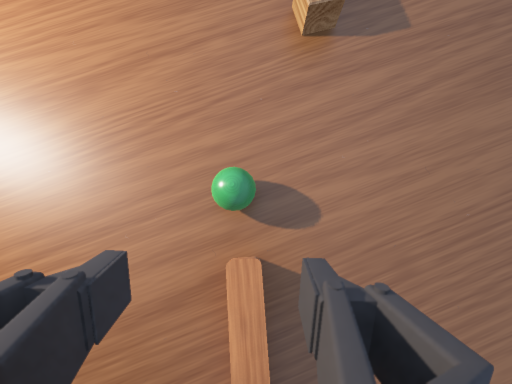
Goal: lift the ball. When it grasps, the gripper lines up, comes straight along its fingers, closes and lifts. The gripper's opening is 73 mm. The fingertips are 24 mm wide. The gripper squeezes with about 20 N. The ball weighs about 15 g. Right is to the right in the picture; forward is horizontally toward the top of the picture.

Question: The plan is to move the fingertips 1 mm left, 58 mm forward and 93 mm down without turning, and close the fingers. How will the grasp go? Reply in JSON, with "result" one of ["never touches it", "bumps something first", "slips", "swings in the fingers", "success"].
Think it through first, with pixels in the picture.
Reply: Open fingertips: [189, 188] and [276, 191]
Their height above the table: 18 mm
Way in: clear.
The fingers overlap it by 19 mm from their tips.
Width at the pads: 36 mm
Once gripped, the pads press on it head-on.
Weight: about 15 g
Center of mass: [233, 188]
The pads can hold that.
Answer: {"result": "success"}

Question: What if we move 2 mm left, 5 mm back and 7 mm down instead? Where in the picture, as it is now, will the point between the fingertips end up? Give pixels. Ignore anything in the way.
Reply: [212, 288]

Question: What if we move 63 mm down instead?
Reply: [229, 265]

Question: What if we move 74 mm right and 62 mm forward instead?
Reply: [375, 142]

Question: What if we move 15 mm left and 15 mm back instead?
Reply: [178, 316]
